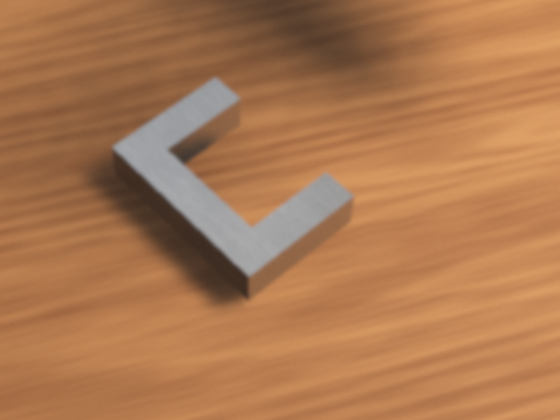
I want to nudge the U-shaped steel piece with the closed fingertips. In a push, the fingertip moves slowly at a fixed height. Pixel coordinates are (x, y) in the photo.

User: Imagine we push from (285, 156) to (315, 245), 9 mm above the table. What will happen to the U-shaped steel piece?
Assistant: It slides, and turns clockwise by about 35° (seen from above).
